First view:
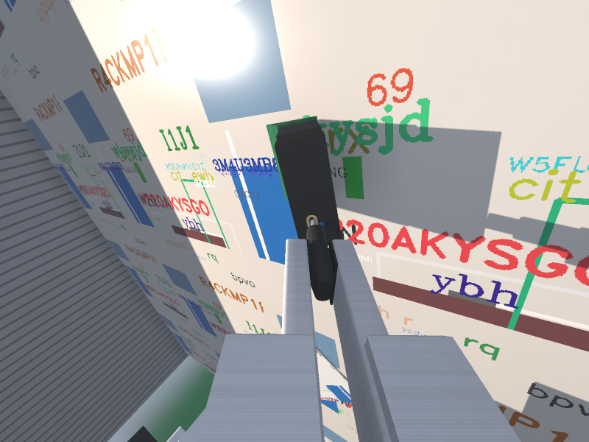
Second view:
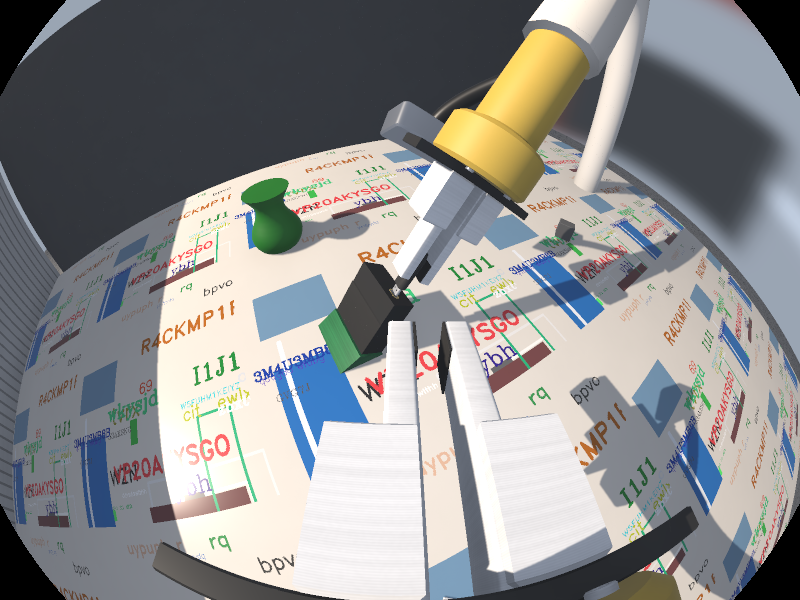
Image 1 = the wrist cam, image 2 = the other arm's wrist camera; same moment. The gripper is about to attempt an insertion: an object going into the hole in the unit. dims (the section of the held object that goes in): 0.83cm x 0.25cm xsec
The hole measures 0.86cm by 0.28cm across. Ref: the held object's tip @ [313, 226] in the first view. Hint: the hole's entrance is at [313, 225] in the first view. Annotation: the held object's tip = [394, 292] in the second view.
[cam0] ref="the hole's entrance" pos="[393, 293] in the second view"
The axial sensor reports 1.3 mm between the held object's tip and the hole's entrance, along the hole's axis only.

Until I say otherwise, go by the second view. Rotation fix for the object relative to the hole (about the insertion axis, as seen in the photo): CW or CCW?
CCW
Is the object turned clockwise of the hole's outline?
Yes.
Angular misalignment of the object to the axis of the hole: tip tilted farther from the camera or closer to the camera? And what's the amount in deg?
1° farther
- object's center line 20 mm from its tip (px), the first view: [317, 255]
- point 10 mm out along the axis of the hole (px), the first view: [314, 237]
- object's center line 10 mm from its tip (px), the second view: [402, 282]
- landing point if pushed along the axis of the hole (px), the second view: [394, 293]
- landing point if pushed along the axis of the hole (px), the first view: [313, 225]
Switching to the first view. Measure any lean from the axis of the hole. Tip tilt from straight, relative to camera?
2° toward the camera.
